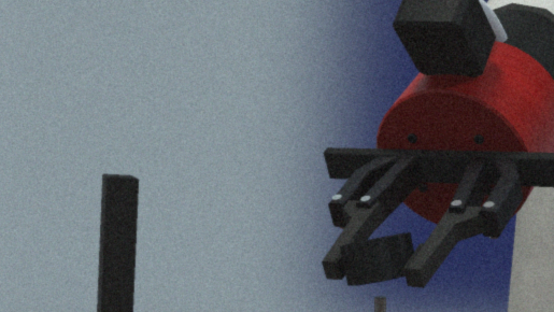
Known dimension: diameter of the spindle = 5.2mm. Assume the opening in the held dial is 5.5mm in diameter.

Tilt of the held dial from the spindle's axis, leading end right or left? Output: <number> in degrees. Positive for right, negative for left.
11.6

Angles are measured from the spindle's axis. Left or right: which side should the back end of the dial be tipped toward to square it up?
Right

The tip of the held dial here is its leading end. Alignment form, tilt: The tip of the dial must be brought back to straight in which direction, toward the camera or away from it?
The tip must be brought back 6.0° away from the camera.

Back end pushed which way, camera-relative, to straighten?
Toward the camera.

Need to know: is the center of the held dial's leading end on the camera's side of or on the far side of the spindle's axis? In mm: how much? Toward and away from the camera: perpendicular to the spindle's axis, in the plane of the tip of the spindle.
Hard to tell from this view: somewhere between 1.0 mm to the camera's side and 10.0 mm to the far side. I'd look again from closer, or from another side.

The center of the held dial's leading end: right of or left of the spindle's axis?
right

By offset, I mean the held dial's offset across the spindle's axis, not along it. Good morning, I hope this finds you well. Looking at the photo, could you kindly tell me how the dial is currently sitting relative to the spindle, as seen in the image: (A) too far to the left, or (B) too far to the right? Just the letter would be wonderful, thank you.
B
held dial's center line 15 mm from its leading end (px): [376, 245]
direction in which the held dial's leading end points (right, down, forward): [0.20, 0.98, 0.02]
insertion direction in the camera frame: [0.01, 0.99, 0.15]
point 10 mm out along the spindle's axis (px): [380, 274]
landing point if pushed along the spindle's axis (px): [382, 296]
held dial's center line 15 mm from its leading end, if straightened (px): [383, 244]
